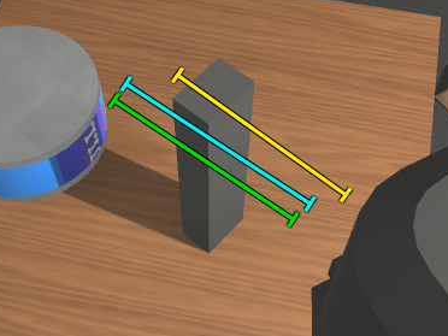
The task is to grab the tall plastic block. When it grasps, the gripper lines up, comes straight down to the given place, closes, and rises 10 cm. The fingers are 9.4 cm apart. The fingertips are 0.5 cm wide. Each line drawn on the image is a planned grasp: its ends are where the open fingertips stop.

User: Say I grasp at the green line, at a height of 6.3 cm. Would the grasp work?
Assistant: Yes.
